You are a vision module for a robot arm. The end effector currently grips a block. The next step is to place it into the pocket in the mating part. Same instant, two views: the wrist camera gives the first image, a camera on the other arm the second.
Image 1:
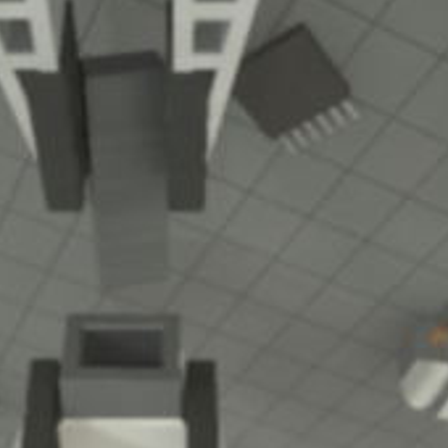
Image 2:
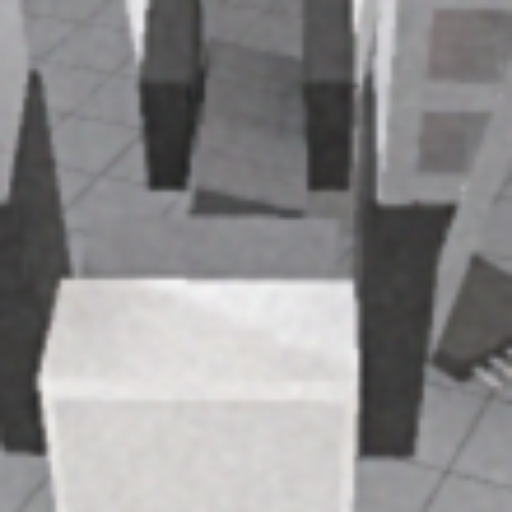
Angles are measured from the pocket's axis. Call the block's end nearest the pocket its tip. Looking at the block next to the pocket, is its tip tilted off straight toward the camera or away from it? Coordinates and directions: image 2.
Its tip is tilted off toward the camera.
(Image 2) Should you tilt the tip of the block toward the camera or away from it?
away
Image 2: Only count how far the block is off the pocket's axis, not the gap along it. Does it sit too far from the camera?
Yes.
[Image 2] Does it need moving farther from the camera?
No.
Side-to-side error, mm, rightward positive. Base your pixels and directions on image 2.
2.9 mm
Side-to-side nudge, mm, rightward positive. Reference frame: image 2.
-2.9 mm
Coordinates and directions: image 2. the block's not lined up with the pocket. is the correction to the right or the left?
to the left
